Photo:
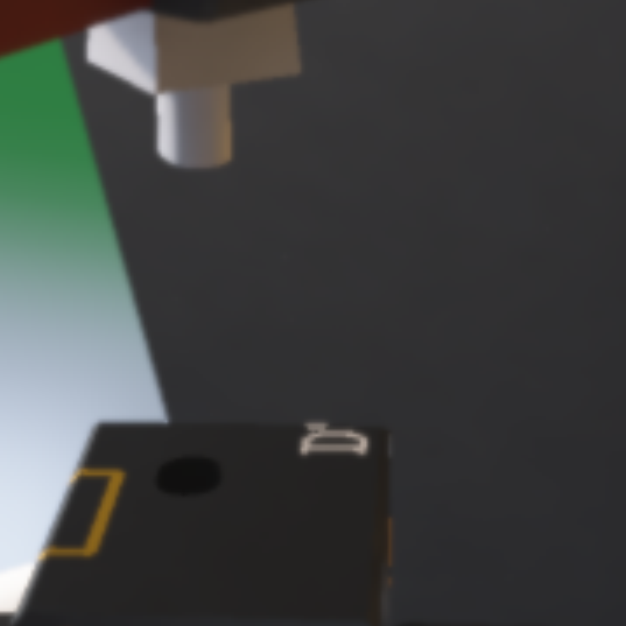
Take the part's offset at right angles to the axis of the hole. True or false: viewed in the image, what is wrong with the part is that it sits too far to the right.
True

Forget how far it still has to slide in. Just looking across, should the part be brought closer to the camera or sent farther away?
farther away

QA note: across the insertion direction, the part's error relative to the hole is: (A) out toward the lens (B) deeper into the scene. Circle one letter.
A

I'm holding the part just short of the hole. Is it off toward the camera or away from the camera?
It's off toward the camera.
